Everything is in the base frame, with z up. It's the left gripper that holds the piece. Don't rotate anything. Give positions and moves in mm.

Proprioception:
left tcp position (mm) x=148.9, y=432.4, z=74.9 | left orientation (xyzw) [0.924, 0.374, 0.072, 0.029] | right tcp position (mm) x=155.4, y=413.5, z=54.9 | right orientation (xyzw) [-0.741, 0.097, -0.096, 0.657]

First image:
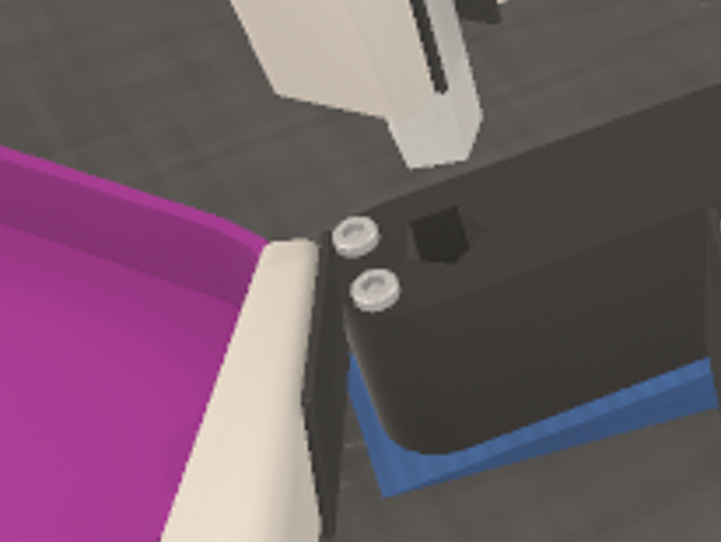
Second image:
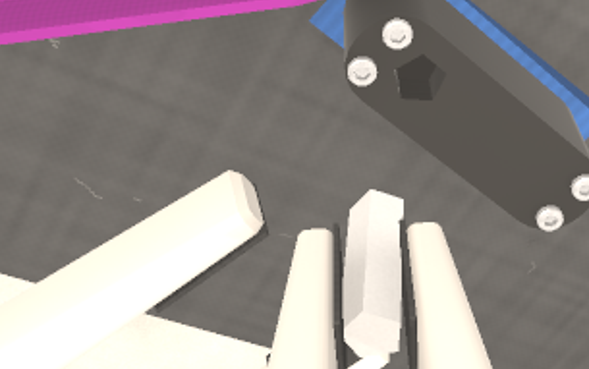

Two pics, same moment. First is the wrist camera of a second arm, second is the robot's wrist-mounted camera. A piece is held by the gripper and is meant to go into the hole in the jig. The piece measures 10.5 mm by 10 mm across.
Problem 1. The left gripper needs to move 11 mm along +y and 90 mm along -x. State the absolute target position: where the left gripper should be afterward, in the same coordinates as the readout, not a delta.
x=58.9, y=443.4, z=74.9
